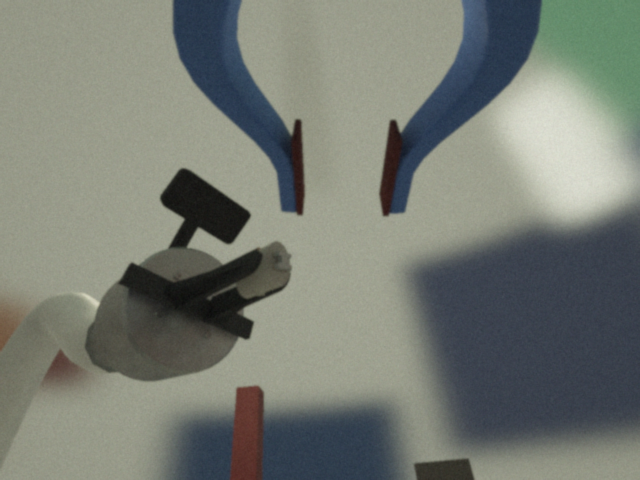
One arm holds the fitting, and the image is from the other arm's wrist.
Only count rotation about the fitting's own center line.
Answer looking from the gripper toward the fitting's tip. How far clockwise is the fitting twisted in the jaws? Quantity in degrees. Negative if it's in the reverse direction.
19
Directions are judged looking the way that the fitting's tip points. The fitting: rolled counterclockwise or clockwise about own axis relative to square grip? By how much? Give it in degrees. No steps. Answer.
19° clockwise
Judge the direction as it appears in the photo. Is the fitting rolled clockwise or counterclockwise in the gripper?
counterclockwise
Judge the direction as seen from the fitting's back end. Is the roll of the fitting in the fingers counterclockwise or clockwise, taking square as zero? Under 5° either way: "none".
clockwise
